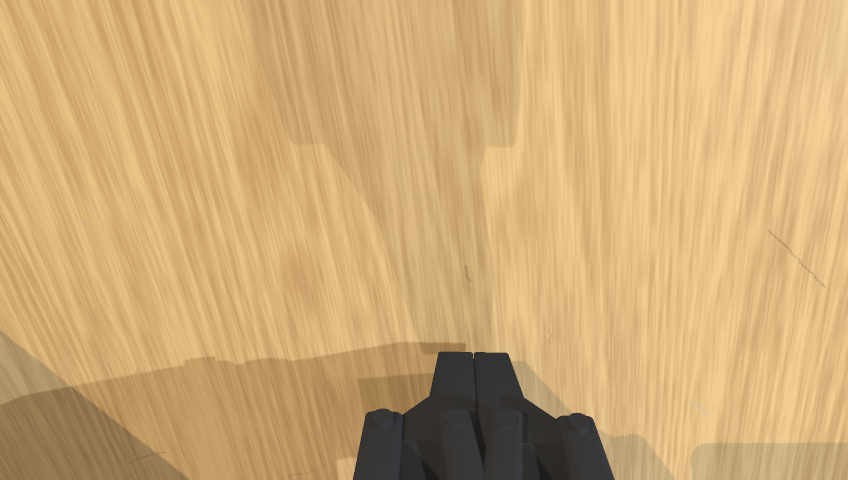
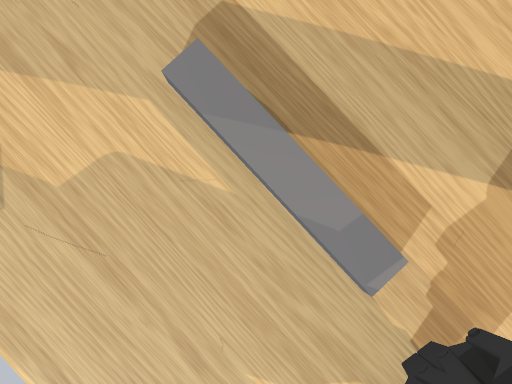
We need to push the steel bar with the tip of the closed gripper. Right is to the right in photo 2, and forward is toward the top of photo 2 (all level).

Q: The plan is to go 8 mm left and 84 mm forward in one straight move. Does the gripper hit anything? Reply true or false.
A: true
